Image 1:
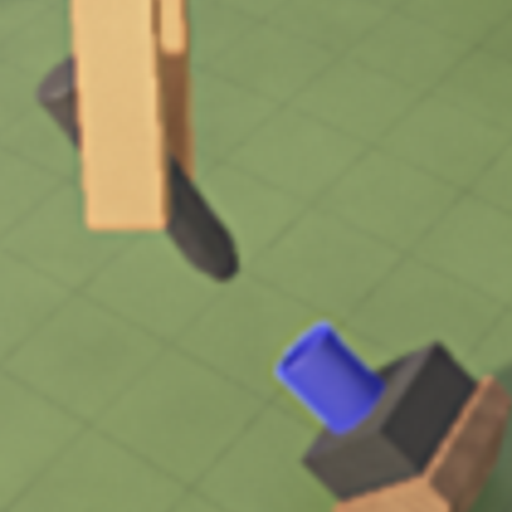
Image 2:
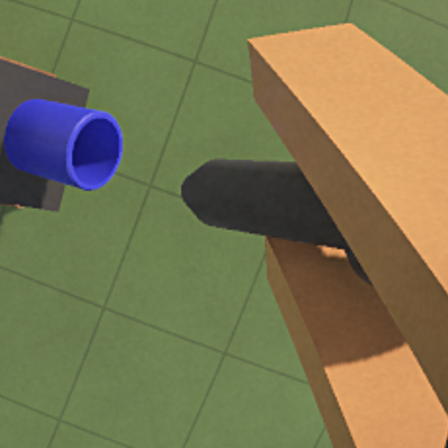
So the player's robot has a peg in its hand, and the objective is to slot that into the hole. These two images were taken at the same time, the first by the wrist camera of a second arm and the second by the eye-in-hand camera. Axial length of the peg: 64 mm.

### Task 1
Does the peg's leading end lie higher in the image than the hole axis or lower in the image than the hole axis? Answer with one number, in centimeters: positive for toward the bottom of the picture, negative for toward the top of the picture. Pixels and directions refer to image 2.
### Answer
0.25
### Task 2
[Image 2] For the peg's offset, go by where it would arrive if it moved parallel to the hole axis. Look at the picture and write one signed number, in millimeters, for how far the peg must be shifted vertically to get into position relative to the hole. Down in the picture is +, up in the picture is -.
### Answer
-2.5 mm
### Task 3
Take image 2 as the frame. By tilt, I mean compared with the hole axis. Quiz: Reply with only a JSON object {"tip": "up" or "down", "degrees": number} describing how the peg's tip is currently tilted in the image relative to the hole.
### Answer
{"tip": "down", "degrees": 5}
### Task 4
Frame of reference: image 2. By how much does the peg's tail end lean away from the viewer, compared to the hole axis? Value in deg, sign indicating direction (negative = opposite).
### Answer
-22
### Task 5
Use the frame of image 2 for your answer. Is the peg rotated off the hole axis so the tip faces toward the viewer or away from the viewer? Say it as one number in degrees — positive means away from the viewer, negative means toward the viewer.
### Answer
22
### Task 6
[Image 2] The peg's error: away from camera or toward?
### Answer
Away from the camera.
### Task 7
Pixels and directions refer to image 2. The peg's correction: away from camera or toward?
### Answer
Toward the camera.
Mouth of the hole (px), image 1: (301, 348)
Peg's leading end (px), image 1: (228, 273)
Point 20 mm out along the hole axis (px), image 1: (242, 290)
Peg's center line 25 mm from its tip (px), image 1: (171, 197)
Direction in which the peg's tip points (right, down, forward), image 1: [0.55, 0.59, 0.60]
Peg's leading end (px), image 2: (194, 190)
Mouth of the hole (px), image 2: (96, 151)
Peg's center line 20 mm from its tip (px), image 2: (261, 197)
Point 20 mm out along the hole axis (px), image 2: (170, 170)
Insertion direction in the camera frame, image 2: [-0.68, -0.21, 0.70]
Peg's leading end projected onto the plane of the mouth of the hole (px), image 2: (101, 165)
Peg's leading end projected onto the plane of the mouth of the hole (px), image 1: (300, 344)
